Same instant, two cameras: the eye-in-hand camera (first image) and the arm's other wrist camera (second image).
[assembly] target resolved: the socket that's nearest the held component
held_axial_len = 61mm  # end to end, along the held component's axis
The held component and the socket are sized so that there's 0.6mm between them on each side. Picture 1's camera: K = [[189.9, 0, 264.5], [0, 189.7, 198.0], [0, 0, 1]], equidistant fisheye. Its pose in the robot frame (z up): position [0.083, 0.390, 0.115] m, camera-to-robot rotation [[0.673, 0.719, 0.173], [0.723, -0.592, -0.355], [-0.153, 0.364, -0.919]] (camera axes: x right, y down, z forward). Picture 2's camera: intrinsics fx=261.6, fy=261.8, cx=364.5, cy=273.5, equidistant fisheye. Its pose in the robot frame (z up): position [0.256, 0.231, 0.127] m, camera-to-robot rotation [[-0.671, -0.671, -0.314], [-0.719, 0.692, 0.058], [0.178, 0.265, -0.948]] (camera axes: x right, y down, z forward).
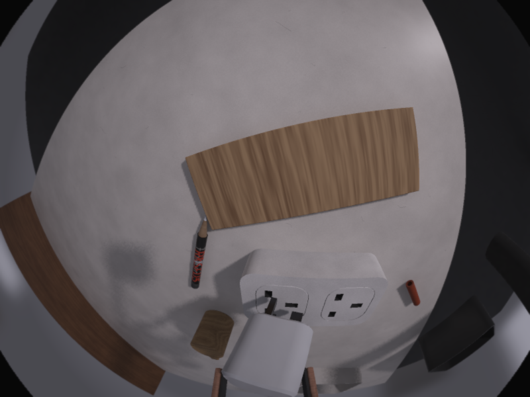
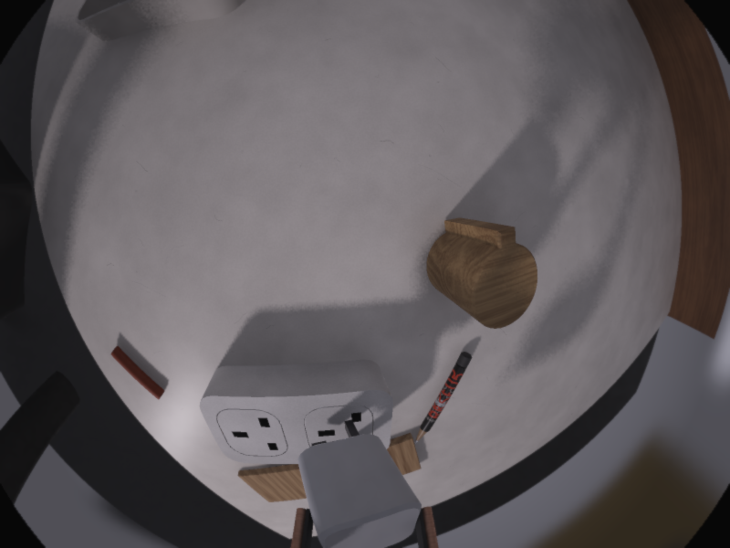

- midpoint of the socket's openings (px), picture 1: [281, 304]
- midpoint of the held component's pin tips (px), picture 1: [287, 311]
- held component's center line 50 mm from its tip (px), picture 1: [264, 375]
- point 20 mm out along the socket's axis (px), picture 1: [278, 327]
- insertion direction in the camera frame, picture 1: [0.15, -0.36, 0.92]
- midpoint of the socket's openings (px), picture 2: [340, 432]
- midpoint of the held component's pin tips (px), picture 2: [332, 441]
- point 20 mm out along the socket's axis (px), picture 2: [344, 460]
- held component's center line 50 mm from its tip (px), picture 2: [364, 518]
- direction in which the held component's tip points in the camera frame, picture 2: [-0.34, -0.20, 0.92]
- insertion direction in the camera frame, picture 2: [-0.18, -0.26, 0.95]
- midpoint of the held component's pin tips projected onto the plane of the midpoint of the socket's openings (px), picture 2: [331, 433]
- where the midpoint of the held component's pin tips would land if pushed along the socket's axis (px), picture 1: [287, 304]
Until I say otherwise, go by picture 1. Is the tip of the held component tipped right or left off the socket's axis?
right
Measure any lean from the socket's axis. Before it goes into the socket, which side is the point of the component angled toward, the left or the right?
It's angled toward the right.
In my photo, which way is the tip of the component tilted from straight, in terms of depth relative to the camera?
Toward the camera
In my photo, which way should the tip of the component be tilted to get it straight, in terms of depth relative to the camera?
Away from the camera
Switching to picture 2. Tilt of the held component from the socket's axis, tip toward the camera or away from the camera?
away
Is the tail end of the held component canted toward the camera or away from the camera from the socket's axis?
toward
